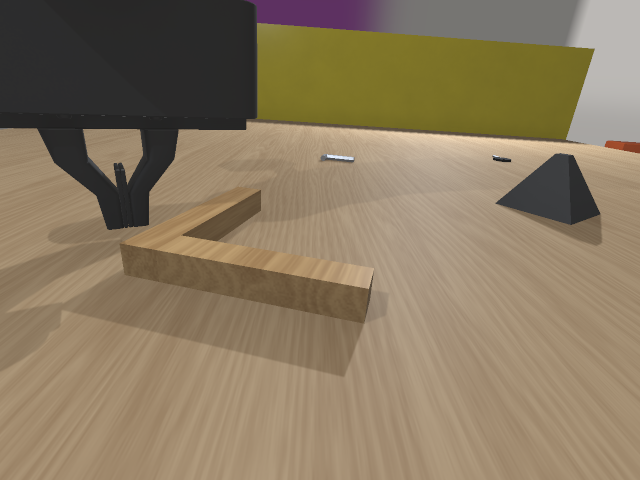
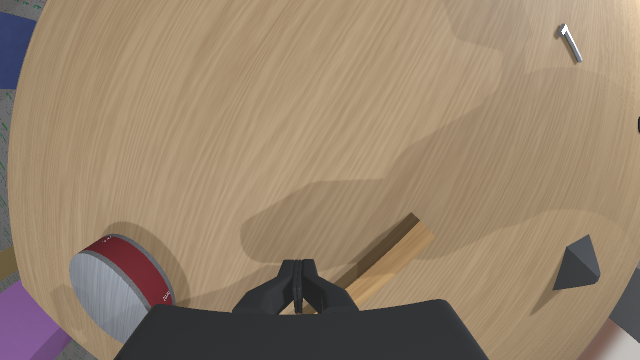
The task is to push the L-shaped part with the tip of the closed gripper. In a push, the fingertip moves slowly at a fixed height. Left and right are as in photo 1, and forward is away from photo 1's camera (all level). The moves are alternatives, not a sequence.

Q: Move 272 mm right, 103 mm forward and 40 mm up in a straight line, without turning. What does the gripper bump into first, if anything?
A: The L-shaped part

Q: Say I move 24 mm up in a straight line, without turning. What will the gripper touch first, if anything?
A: Nothing

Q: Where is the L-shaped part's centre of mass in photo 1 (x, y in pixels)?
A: (228, 242)

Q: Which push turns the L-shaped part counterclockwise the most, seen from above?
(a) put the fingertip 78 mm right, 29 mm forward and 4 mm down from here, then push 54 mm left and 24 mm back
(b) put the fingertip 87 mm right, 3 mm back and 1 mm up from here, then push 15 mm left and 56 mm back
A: (a)

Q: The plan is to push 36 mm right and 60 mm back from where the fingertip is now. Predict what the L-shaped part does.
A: It slides, and turns counterclockwise by about 25° (seen from above).

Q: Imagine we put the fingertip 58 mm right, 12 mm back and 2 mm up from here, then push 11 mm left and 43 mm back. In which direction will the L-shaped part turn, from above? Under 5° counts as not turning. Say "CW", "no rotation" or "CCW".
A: no rotation
